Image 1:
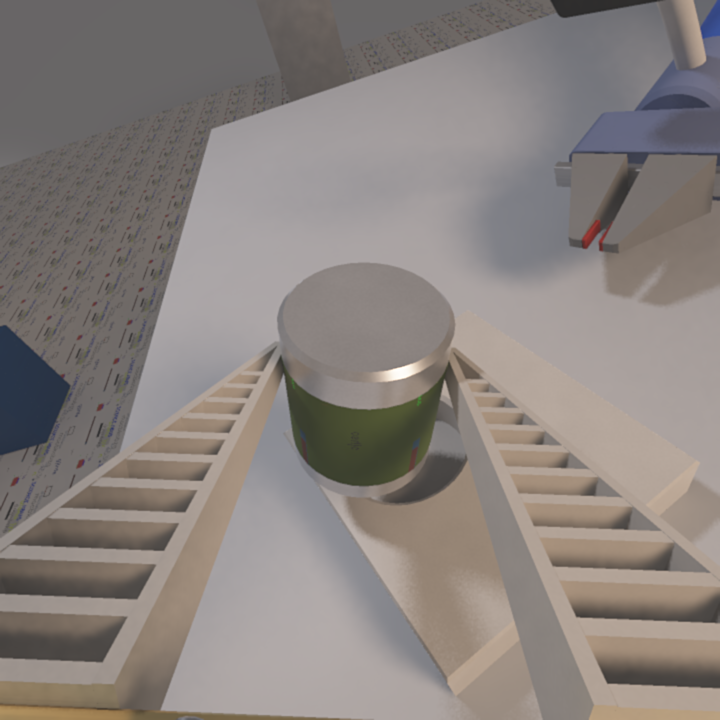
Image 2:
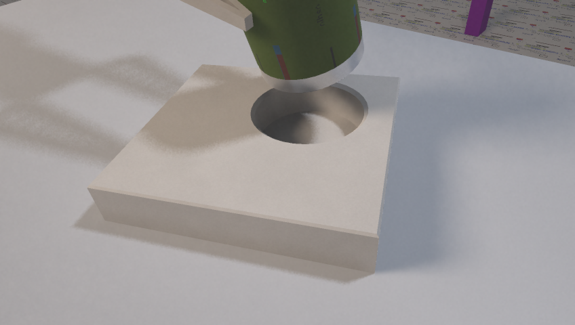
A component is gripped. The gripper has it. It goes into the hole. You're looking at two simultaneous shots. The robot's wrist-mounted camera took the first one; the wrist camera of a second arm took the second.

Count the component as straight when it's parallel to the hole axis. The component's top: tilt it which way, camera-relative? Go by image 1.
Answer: Away from the camera.

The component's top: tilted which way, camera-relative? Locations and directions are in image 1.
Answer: Toward the camera.

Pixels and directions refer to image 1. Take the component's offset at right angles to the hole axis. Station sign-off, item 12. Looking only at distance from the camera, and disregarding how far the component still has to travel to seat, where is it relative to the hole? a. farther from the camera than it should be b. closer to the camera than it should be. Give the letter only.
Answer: b

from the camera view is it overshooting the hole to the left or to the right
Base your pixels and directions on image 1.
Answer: to the left

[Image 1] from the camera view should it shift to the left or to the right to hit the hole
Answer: to the right
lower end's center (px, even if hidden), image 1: (361, 438)
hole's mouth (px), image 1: (401, 440)
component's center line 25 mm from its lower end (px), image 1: (363, 400)
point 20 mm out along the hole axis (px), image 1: (391, 414)
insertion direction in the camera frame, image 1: [0.26, 0.67, 0.70]
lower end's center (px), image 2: (311, 59)
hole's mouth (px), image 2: (308, 108)
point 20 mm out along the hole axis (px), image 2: (307, 74)
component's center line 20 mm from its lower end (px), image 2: (302, 27)
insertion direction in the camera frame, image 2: [0.08, 0.76, 0.64]
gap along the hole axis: 20.4 mm
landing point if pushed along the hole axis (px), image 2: (312, 92)
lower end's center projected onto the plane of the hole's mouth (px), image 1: (373, 463)

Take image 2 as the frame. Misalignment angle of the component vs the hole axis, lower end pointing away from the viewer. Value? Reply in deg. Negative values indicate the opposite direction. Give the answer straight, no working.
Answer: 11
